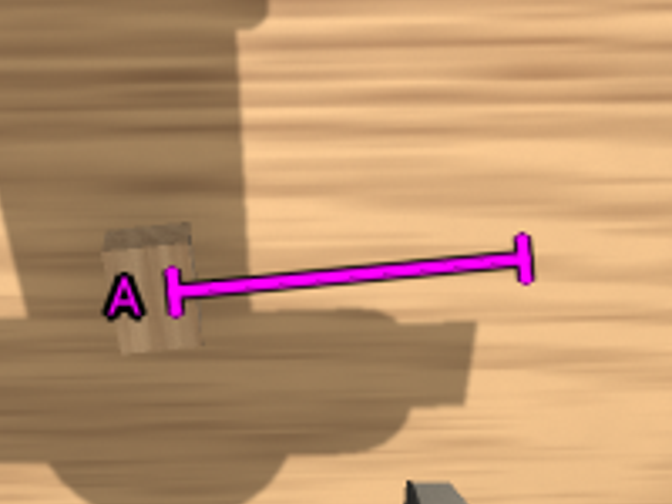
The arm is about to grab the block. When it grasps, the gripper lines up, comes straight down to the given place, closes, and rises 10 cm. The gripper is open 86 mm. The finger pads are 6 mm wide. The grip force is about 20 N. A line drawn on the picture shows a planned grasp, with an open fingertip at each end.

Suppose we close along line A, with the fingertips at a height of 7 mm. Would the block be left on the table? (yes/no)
yes
